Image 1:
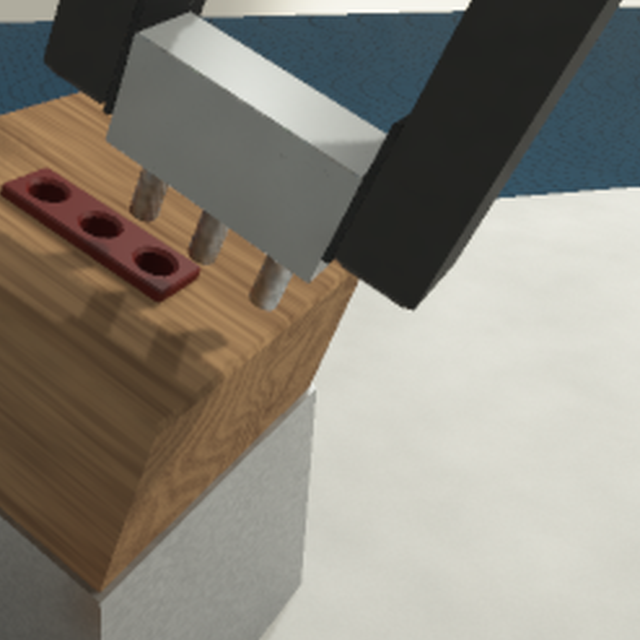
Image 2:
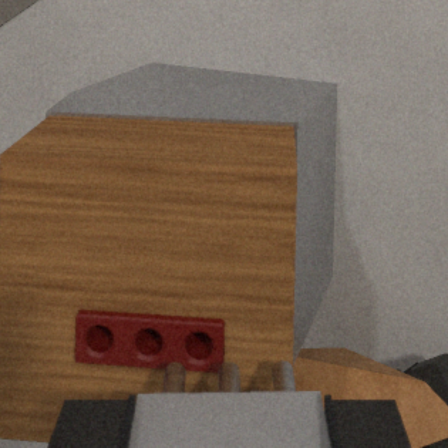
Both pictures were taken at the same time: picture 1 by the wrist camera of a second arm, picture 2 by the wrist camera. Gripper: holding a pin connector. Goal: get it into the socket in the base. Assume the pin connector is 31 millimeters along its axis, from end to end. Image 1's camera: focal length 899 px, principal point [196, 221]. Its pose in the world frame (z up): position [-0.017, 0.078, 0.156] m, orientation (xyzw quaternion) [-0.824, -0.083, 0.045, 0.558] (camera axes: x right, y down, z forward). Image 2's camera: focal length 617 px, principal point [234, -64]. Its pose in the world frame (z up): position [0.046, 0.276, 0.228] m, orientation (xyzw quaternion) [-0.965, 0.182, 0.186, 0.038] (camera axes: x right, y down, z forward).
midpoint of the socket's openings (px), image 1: [100, 224]
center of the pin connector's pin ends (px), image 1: [202, 254]
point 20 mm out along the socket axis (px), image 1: [128, 120]
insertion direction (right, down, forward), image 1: [-0.27, 0.82, 0.51]
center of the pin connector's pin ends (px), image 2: [229, 371]
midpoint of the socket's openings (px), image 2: [148, 344]
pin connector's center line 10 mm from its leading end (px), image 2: [229, 409]
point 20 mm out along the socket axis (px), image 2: [128, 409]
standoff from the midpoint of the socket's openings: 6.4 mm
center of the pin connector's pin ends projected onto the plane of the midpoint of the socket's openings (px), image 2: [231, 352]
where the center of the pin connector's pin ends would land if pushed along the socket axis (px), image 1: [191, 286]

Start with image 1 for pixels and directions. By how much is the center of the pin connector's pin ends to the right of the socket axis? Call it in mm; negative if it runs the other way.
17.1

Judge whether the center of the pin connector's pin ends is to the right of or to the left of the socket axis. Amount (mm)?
17.1 mm right

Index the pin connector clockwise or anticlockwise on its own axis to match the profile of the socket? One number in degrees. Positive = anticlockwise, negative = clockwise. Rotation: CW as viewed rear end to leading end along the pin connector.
-1.3

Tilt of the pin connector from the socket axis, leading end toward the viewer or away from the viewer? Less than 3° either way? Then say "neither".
away

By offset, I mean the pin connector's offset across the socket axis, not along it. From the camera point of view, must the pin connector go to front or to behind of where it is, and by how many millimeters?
To behind, 9.7 mm

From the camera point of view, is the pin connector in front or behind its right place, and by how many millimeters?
In front, 9.7 mm

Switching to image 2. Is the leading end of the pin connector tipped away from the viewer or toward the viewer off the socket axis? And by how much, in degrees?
4.8° toward

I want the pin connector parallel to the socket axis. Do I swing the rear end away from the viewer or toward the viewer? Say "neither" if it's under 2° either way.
toward

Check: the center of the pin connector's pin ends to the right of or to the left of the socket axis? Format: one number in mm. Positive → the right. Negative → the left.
19.4

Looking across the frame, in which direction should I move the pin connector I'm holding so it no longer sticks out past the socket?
To the left.

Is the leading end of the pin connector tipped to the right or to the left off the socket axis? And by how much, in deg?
5.9° left

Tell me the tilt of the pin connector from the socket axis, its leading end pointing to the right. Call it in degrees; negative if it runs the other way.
-5.9
